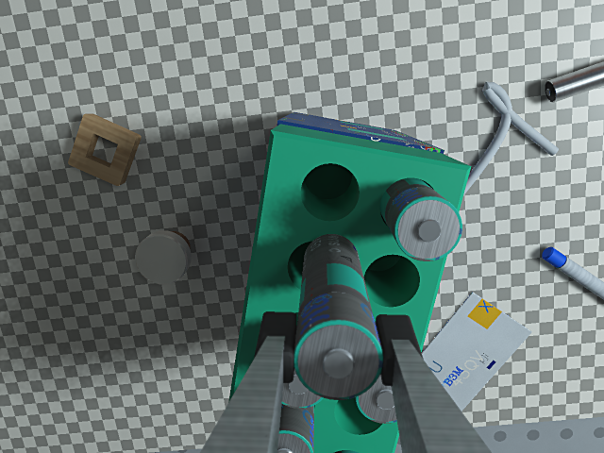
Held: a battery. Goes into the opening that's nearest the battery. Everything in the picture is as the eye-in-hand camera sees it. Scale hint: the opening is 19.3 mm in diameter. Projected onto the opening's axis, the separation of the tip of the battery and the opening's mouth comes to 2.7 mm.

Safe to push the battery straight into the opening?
No. Move the battery 5.4 mm to the left and 3.6 mm further from the camera. Then guide it straight in.
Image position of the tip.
(331, 259)
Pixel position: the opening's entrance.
(315, 267)
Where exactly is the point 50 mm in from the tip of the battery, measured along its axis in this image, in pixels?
(335, 328)
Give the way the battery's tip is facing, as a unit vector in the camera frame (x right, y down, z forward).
[0.04, -0.25, 0.97]
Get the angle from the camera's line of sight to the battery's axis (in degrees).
19°
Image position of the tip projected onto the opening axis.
(315, 270)
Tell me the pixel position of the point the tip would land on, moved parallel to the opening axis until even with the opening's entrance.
(331, 257)
